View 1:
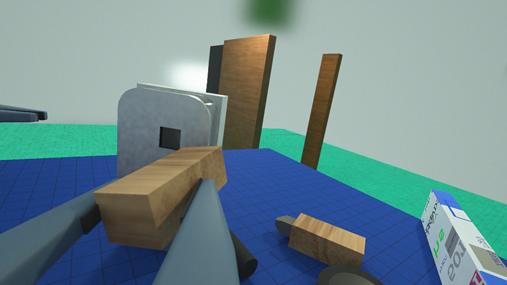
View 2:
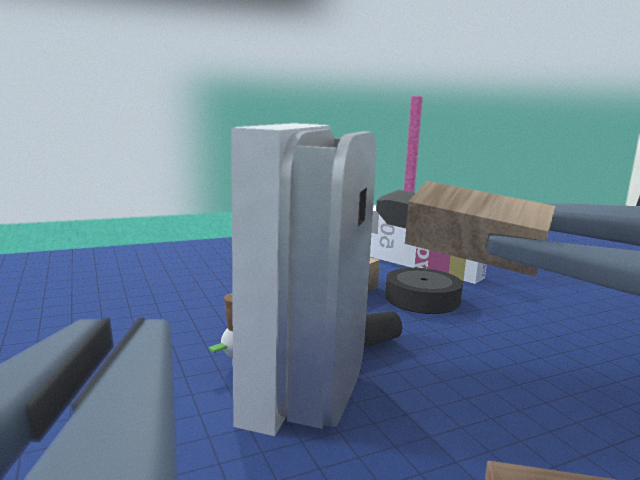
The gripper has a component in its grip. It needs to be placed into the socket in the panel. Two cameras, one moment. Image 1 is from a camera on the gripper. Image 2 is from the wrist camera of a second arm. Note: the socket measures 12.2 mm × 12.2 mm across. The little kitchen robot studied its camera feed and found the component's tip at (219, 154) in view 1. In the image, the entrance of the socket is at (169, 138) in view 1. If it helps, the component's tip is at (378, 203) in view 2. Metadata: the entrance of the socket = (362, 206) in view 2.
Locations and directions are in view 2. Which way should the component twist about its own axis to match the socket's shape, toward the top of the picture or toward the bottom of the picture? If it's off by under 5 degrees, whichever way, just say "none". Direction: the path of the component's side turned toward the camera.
Up
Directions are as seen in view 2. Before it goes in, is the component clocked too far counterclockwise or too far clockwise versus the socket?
counterclockwise
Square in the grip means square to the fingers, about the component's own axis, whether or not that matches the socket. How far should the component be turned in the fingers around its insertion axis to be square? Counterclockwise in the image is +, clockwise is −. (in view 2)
-7.5°
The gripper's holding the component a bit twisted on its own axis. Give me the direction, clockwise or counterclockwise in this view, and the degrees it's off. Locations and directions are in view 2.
Counterclockwise, 7.5°
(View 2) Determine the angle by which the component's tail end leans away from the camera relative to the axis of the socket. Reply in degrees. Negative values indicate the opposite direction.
-9.7
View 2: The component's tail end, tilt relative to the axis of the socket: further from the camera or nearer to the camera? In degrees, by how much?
Nearer, 9.7 degrees
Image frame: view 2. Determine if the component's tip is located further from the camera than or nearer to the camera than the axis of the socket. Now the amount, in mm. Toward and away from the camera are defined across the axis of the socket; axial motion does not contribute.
Further, 29.2 mm
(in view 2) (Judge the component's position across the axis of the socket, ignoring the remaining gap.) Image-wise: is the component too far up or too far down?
Too far up
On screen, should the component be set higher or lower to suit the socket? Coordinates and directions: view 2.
lower
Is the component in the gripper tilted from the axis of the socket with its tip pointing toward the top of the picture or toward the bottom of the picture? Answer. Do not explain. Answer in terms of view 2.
Up
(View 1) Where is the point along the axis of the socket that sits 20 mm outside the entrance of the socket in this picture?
(150, 147)
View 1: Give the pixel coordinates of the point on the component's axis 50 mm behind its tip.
(157, 198)
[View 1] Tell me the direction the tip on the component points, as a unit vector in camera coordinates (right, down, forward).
[0.30, -0.27, 0.92]
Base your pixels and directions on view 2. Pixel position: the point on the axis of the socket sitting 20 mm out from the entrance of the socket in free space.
(420, 212)
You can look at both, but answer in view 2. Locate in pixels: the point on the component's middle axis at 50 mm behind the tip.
(506, 231)
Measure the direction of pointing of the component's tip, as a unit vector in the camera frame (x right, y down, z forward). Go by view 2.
[-0.88, -0.24, 0.41]
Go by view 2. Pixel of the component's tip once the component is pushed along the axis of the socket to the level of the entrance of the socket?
(376, 203)
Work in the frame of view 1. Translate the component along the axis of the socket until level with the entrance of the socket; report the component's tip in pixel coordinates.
(219, 153)
